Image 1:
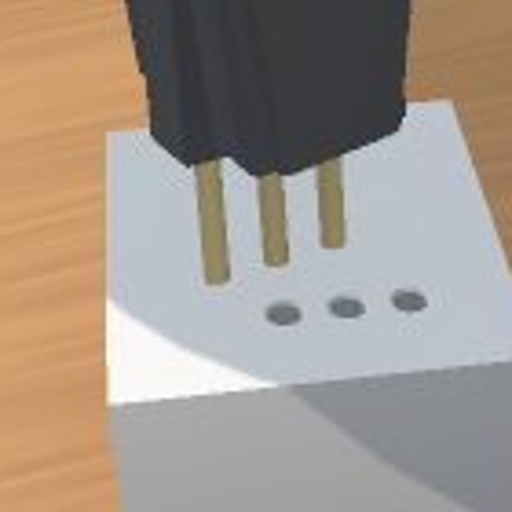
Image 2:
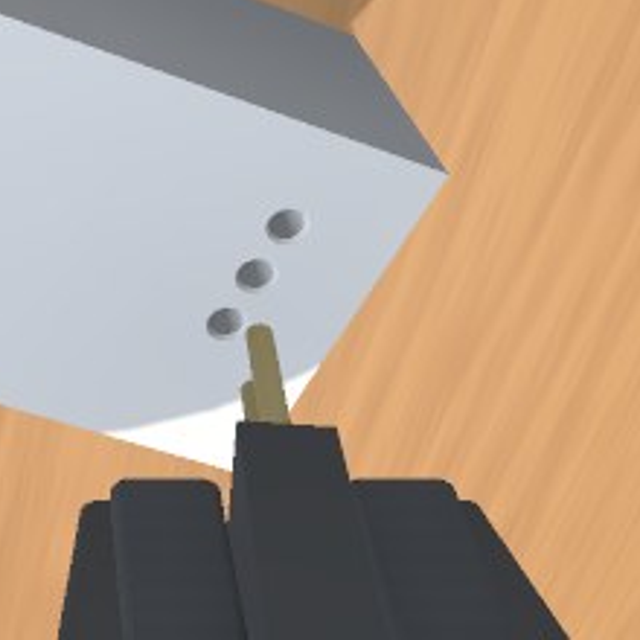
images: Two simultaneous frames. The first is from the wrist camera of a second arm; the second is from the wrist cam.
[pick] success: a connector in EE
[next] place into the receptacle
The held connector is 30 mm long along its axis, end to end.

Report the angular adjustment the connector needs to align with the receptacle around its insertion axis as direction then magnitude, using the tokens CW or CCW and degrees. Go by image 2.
CW 23

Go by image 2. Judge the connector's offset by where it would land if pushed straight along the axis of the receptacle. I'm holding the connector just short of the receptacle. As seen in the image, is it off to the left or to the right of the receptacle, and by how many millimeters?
To the left, 2.9 mm

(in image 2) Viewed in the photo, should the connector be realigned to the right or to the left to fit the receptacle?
Right

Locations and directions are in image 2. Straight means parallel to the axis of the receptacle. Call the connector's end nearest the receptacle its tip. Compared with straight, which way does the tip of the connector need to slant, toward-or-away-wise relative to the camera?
Toward the camera

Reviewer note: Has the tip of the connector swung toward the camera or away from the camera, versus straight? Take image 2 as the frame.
The tip has swung 5° away from the camera.

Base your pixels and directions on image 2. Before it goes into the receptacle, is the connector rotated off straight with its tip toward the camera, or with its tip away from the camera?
It's rotated with its tip away from the camera.

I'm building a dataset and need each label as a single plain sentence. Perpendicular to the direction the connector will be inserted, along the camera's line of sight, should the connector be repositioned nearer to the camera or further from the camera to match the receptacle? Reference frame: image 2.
It should be repositioned nearer to the camera.

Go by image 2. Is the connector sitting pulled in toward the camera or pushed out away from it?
Pushed out away from the camera, 4.9 mm.

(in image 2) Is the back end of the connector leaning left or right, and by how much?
Left, 6°

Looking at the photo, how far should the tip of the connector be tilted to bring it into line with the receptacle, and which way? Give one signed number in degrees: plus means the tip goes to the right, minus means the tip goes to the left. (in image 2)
-6°

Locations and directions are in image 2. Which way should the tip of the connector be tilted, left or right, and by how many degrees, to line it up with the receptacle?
Left, 6 degrees
